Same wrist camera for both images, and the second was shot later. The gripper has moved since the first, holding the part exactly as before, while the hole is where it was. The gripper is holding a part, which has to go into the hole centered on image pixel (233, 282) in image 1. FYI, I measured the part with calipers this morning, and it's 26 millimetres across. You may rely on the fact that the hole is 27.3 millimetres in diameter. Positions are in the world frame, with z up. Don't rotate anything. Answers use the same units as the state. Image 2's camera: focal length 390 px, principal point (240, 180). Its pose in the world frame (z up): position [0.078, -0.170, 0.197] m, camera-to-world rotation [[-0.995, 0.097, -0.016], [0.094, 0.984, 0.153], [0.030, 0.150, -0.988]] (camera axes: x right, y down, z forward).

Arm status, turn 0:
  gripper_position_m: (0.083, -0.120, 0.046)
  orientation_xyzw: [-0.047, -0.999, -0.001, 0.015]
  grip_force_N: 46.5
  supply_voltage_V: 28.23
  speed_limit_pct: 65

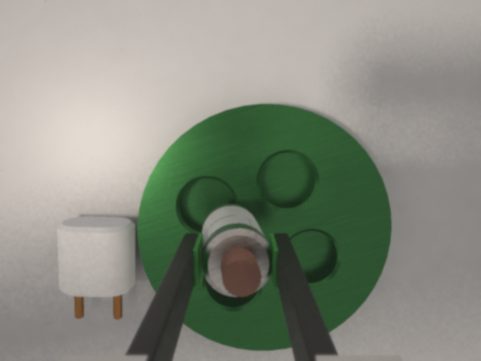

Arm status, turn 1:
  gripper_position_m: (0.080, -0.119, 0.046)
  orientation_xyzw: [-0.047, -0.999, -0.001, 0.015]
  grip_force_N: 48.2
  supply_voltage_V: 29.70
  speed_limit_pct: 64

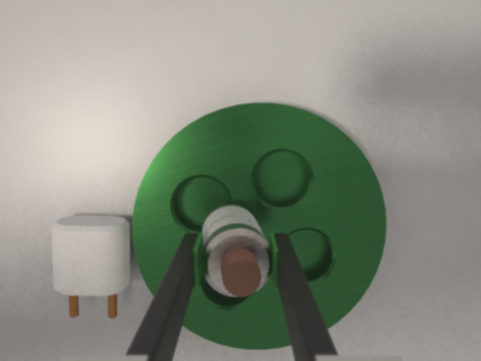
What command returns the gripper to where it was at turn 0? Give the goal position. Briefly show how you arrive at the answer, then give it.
Now at (0.080, -0.119, 0.046)
Move by (0.003, -0.001, 0.000)
x: 0.080 + 0.003 = 0.083
y: -0.119 - 0.001 = -0.120
z: 0.046 + 0.000 = 0.046
Answer: (0.083, -0.120, 0.046)
